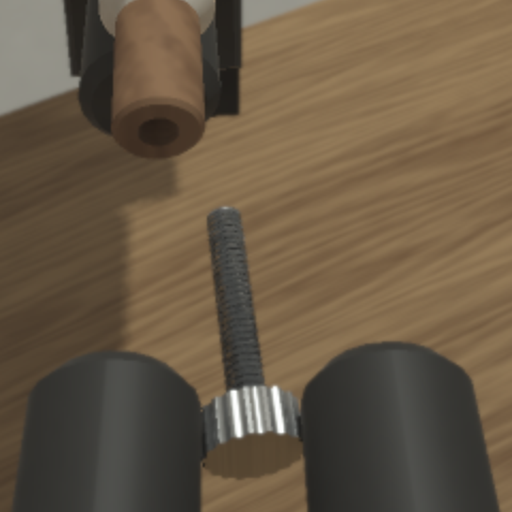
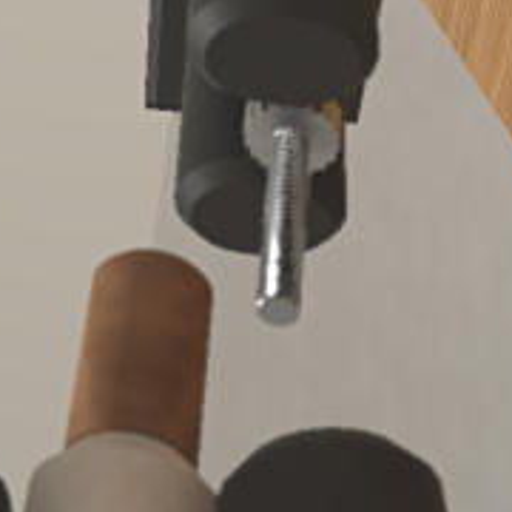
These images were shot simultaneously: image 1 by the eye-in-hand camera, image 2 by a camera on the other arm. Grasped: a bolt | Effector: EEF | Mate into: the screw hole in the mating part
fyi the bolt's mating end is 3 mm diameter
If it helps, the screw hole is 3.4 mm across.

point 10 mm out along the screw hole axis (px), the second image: (170, 155)
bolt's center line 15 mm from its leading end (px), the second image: (291, 141)
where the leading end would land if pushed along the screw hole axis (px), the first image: (221, 190)
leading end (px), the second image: (277, 312)
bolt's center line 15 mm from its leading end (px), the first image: (248, 409)

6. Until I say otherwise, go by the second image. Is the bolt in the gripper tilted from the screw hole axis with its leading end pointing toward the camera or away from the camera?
toward

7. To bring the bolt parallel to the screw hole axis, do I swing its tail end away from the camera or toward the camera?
toward
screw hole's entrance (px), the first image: (158, 132)

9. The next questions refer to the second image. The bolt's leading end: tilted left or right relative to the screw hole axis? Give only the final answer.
left

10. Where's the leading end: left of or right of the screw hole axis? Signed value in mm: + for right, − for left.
8

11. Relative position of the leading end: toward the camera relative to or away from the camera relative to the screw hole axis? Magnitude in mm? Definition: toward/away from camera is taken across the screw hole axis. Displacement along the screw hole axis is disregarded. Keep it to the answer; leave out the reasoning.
away, 5 mm
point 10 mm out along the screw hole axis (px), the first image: (159, 247)
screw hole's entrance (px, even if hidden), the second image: (153, 283)
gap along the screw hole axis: 2 mm
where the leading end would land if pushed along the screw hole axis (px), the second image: (275, 347)
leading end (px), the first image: (223, 216)

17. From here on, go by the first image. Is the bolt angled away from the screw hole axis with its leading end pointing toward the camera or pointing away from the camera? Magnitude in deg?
toward, 2°

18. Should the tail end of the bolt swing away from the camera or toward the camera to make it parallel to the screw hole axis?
toward
